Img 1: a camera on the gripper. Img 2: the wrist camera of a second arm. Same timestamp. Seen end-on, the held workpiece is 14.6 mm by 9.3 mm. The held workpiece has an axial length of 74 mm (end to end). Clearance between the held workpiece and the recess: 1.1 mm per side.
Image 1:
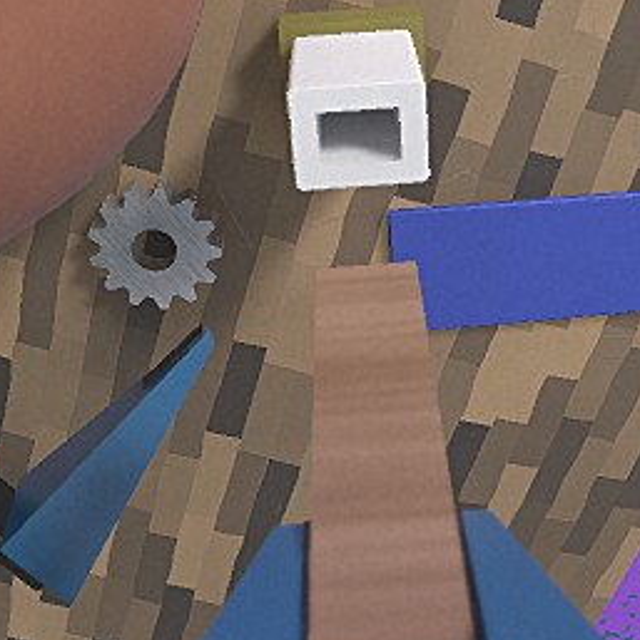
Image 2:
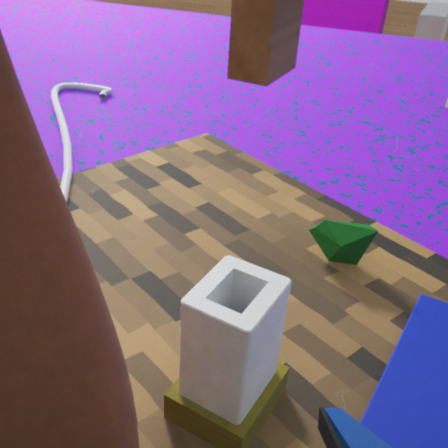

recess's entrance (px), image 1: [359, 136]
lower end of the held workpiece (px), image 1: [368, 292]
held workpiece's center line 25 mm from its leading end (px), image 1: [374, 386]
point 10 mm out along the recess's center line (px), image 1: [360, 155]
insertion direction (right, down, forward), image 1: [-0.03, -0.39, 0.92]
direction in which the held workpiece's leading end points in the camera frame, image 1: [-0.03, -0.39, 0.92]
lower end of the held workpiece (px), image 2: [261, 73]
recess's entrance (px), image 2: [237, 289]
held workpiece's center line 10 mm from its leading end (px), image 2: [266, 25]
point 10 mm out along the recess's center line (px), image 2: [240, 261]
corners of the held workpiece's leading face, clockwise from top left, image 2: [226, 78], [257, 61], [295, 68], [266, 86]
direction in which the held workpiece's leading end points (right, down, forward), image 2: [0.02, 0.82, 0.57]
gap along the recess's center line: 62.6 mm
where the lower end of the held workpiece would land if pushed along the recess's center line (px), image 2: [239, 292]
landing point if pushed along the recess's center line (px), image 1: [356, 141]
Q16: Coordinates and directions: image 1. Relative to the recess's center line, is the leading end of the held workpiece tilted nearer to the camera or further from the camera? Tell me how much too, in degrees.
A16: 0°
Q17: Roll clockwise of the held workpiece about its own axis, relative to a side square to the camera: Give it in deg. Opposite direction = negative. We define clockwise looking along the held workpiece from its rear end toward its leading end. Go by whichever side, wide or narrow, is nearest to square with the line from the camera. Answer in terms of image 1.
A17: 0
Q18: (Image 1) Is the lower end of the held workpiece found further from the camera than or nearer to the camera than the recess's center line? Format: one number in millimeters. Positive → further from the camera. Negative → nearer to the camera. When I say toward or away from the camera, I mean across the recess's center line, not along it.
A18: +0.9
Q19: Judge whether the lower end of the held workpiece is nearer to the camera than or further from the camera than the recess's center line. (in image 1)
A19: further
